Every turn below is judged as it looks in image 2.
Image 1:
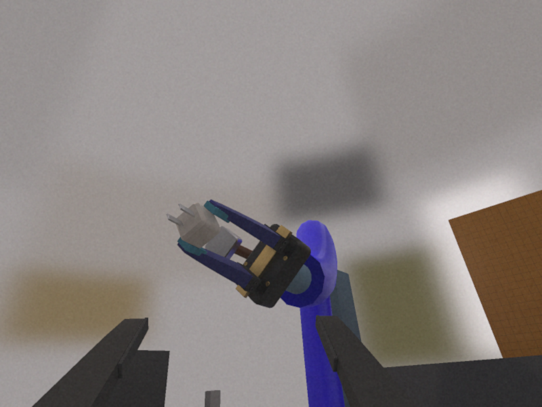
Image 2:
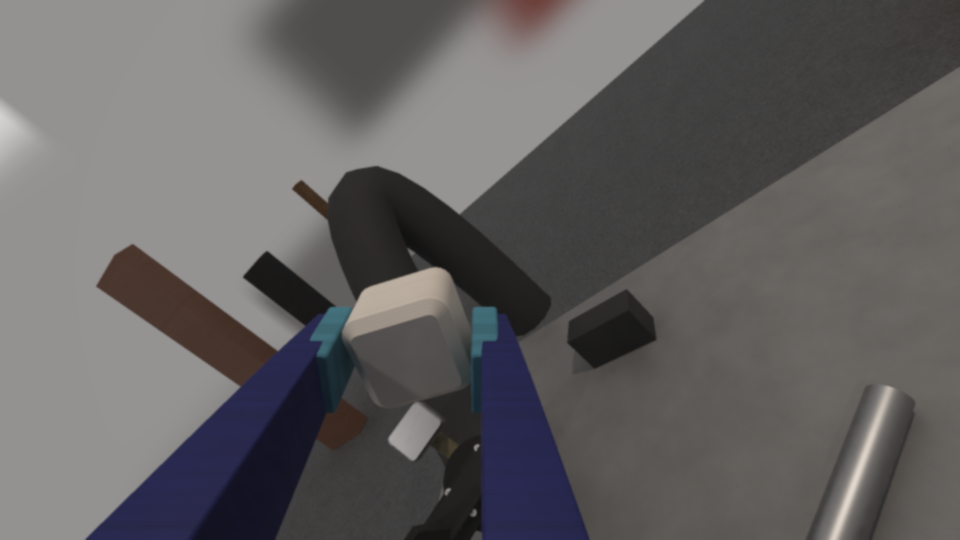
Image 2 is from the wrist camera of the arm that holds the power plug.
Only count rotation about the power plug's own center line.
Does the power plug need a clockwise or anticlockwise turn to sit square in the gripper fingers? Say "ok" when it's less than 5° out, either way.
clockwise
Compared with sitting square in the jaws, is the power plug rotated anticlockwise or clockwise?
anticlockwise
